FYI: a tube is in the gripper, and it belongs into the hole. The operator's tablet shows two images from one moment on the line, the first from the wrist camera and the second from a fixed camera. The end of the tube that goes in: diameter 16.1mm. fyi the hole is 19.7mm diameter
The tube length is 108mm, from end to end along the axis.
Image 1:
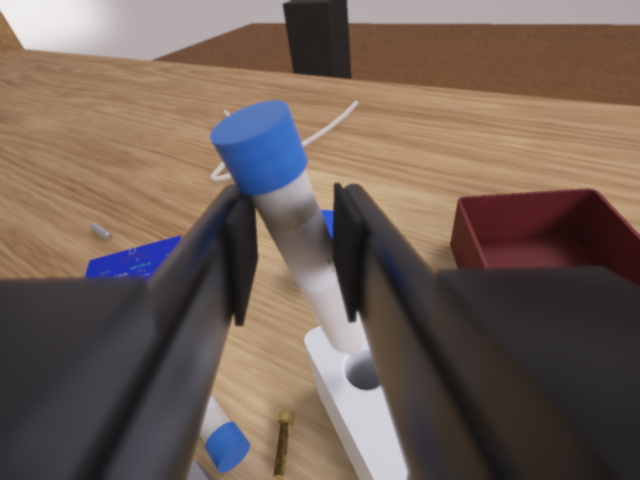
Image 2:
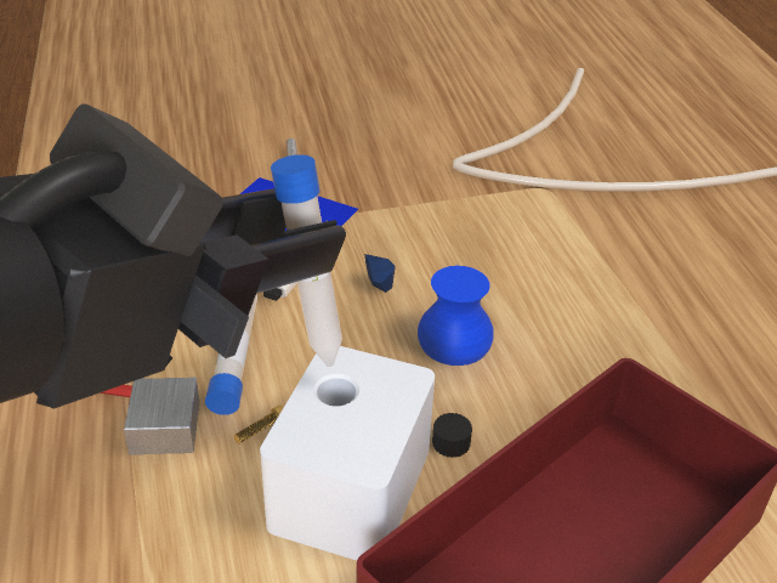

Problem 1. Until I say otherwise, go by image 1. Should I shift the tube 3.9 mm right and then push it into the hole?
No. Tilt the tube's rear end 10° right, pivoting on its bottom. Then make that move, and guide it straight in.
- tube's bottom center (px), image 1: (355, 351)
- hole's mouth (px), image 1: (365, 367)
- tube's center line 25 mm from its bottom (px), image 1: (340, 320)
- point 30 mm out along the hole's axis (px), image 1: (363, 330)
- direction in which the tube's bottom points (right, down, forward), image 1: [0.29, 0.70, 0.66]
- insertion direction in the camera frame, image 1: [0.12, 0.74, 0.66]
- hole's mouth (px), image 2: (336, 389)
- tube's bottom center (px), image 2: (330, 364)
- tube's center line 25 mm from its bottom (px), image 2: (322, 322)
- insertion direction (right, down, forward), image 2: [-0.03, 0.78, 0.63]
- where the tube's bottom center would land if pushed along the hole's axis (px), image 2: (330, 386)
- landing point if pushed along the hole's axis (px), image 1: (356, 369)

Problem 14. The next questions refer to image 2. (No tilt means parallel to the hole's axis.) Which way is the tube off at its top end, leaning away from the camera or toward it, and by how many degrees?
Away from the camera, 7°
